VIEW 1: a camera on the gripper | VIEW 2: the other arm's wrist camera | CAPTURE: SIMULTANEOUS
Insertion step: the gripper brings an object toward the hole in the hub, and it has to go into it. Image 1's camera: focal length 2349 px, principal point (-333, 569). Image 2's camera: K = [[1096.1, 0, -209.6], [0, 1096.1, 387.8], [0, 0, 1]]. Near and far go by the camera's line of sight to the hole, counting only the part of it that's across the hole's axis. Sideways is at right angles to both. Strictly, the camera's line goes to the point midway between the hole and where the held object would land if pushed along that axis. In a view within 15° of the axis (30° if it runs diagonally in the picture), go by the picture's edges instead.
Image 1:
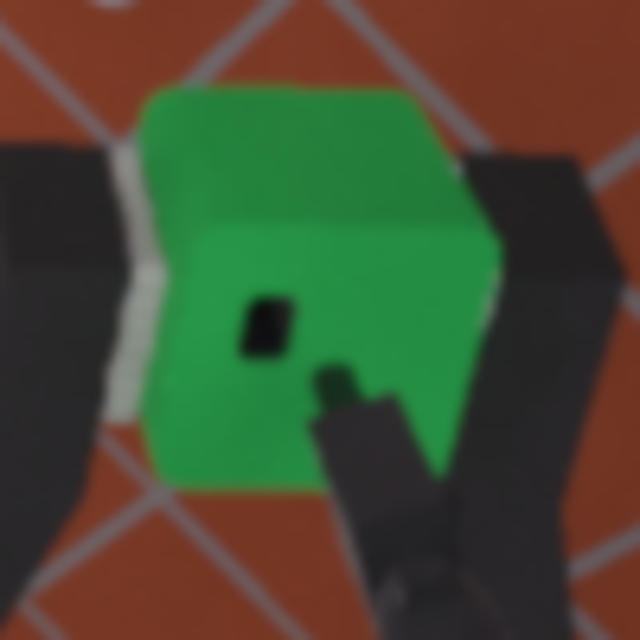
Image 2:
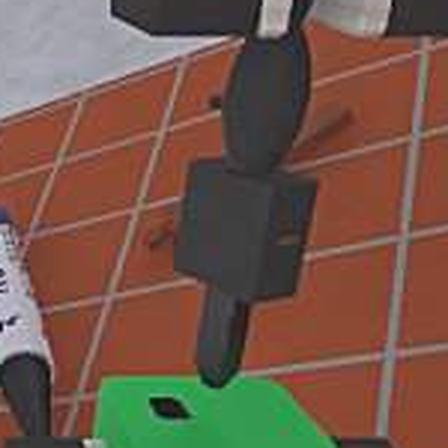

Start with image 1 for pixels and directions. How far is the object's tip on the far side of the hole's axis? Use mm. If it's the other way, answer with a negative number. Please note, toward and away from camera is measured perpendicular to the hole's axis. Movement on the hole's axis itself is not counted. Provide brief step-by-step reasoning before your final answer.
Image 1: tip at (328, 375), hole at (267, 328)
Image 2: tip at (212, 385), hole at (168, 408)
Let g be the gap along the axis, d the offset away from image 1's camera, and s the offset to the right in image 1
s ≈ 2.6 mm
In image 1 it looks 4.3 mm out along the axis: 0.56 g + 0.83 d - 0.01 s = 4.3
In image 2 it looks 3.1 mm out along the axis: 0.9 g - 0.29 d + 0.33 s = 3.1
Solving: g = 3.4 mm, d = 2.9 mm
So: 2.9
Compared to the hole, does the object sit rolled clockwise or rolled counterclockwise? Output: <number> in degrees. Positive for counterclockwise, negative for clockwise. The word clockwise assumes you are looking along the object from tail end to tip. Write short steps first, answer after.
Across its tip, its midline runs from (318, 378) to (338, 371)
Matched to the hole, that would run from (318, 375) to (338, 375)
So it's rolled about 24° counterclockwise
So: 24
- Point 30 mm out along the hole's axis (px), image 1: (372, 603)
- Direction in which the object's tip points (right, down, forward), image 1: [0.00, -0.59, 0.80]
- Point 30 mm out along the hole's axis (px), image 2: (216, 131)
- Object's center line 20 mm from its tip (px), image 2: (246, 201)
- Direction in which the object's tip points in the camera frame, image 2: [0.00, 0.90, 0.44]
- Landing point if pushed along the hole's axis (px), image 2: (206, 414)
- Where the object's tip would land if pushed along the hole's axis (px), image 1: (317, 347)
